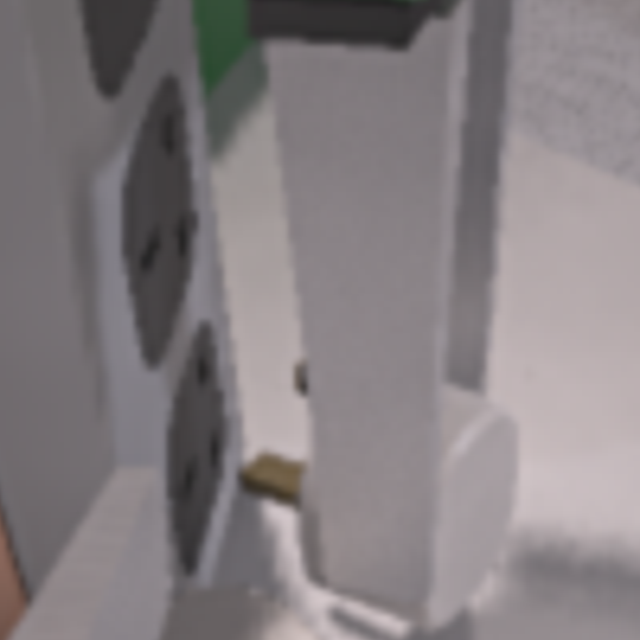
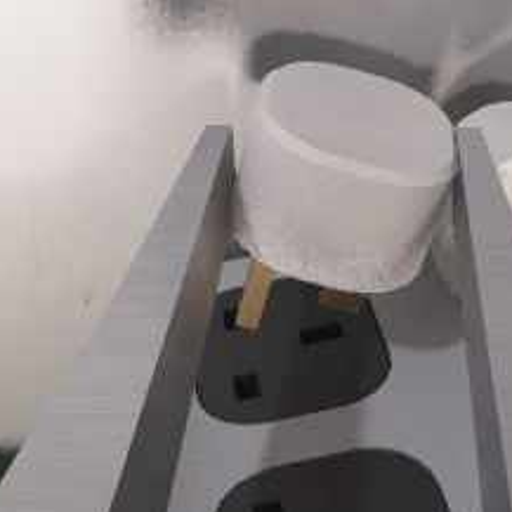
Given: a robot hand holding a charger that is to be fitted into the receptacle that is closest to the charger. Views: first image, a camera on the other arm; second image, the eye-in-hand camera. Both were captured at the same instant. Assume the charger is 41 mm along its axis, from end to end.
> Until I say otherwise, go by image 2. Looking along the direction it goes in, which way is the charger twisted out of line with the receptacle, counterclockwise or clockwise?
It's twisted 13.8° clockwise out of line.
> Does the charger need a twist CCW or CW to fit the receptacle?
It needs a 13.8° twist CCW.
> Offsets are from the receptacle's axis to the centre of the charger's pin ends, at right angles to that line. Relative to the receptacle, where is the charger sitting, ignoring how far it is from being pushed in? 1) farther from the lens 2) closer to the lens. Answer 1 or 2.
2
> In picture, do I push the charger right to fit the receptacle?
No
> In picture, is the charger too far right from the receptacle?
Yes
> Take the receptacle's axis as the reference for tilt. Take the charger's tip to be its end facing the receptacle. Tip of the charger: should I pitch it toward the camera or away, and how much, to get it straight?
Toward, 3.1°
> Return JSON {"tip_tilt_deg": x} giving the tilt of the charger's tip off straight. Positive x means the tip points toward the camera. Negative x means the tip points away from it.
{"tip_tilt_deg": -3.1}
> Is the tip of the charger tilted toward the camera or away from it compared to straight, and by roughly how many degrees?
Away from the camera, 3.1°
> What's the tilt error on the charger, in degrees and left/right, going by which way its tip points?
21.2° left
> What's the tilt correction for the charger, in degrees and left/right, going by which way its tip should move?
21.2° right
